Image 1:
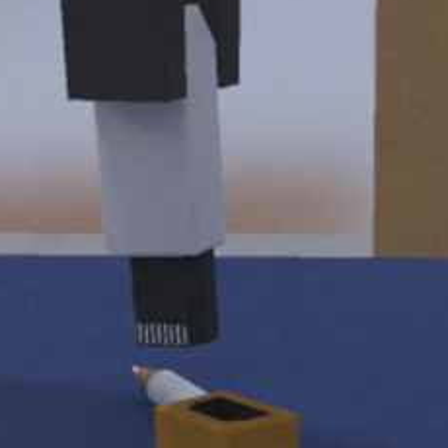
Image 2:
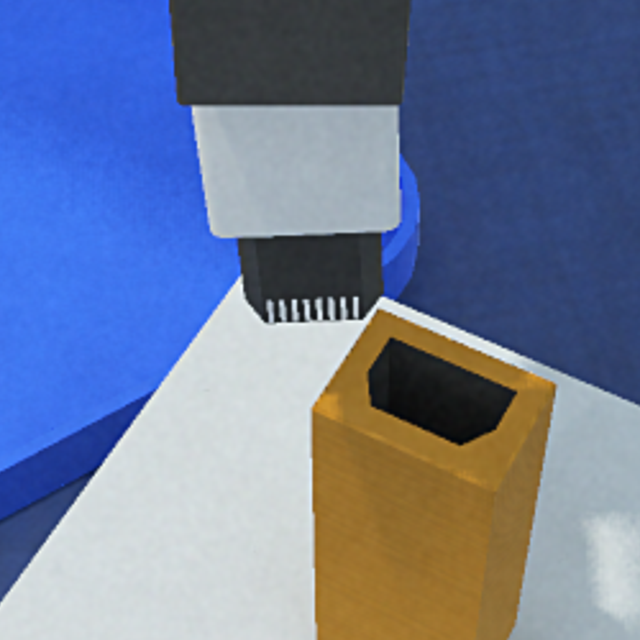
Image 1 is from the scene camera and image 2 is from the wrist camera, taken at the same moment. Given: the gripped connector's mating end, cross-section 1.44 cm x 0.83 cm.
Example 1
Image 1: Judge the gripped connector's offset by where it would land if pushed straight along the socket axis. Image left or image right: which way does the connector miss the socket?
Image left

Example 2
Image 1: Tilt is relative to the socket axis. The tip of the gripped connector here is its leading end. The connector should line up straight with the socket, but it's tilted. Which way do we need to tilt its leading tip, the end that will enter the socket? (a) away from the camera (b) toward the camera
a

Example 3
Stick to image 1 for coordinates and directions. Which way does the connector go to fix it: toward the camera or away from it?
Toward the camera, 11 mm.

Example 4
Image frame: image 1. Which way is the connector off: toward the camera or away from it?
Away from the camera, 11 mm.

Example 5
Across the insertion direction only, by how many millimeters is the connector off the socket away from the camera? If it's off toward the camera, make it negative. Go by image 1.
+11 mm

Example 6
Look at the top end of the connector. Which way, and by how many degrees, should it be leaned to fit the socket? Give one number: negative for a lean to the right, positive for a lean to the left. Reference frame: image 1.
-2°

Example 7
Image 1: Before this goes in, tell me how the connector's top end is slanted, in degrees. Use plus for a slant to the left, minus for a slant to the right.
+2°

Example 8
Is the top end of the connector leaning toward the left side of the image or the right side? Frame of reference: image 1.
Left side
